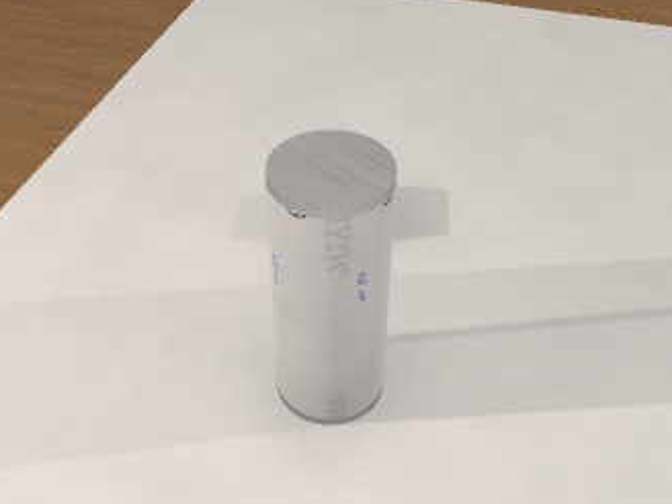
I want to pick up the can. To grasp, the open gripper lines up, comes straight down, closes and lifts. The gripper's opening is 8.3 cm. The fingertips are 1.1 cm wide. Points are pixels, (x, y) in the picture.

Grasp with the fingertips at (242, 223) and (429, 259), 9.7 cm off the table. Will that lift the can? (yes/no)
yes
